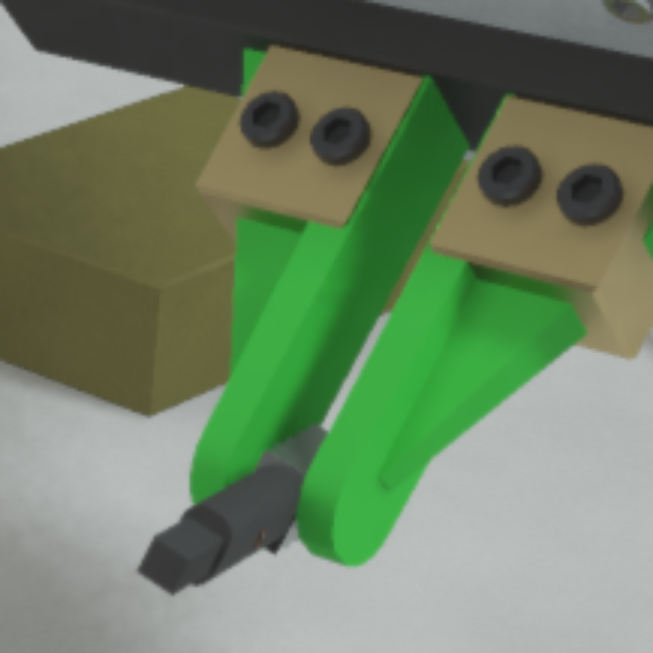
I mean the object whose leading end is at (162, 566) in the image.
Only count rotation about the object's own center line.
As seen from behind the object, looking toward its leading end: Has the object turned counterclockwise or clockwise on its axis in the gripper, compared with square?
Counterclockwise
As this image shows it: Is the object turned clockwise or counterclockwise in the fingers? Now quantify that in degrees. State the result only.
19 deg clockwise
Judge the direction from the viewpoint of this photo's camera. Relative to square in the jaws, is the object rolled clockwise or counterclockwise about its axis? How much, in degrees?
19 deg clockwise
